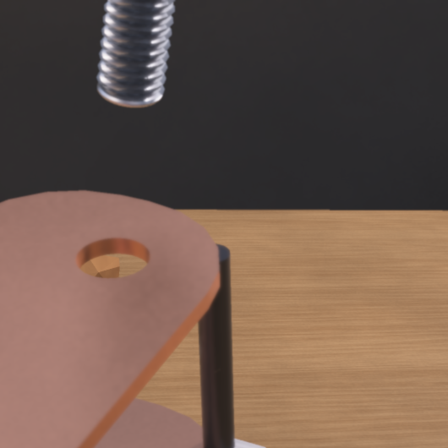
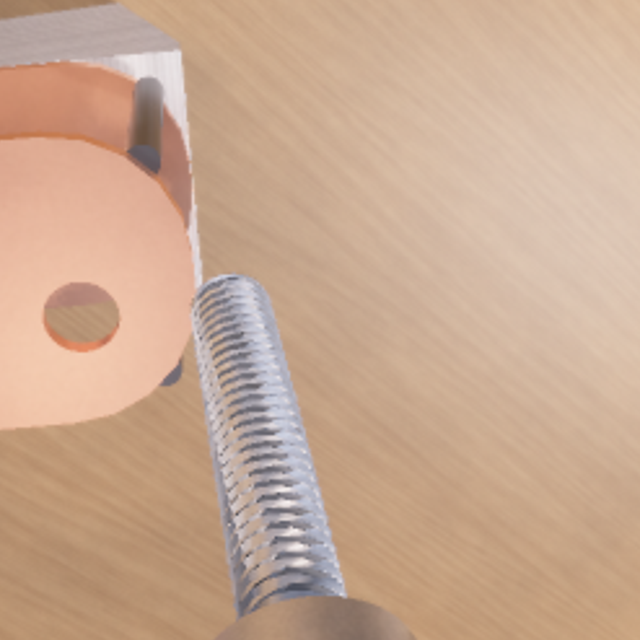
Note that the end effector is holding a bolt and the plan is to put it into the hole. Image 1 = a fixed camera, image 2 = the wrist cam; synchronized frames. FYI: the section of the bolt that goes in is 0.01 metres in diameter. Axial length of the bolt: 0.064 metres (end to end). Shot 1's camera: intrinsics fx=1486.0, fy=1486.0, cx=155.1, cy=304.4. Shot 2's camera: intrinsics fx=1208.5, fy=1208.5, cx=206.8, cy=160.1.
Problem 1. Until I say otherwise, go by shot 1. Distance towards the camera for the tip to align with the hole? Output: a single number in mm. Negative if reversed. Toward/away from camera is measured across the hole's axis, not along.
21

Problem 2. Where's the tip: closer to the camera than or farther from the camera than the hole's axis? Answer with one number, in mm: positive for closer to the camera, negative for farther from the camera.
-21

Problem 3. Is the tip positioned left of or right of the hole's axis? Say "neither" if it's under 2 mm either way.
right

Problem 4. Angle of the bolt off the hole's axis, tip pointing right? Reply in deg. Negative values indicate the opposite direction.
-9
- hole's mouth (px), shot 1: (112, 257)
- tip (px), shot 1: (129, 92)
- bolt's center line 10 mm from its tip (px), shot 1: (136, 29)
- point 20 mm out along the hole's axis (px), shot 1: (103, 130)
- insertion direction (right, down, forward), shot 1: [0.05, 0.82, 0.56]
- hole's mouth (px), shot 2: (81, 317)
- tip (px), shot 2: (229, 304)
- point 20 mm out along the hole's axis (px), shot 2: (68, 391)
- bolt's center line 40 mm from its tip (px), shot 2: (279, 546)
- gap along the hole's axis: 15 mm
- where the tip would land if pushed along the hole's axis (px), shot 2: (225, 256)
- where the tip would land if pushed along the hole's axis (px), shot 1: (135, 182)

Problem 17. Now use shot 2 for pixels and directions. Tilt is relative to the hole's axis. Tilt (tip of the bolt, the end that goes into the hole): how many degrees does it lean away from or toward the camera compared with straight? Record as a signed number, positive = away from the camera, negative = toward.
-8°

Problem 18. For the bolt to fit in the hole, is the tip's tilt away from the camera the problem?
No

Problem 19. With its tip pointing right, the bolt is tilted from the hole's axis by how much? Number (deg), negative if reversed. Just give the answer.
-5
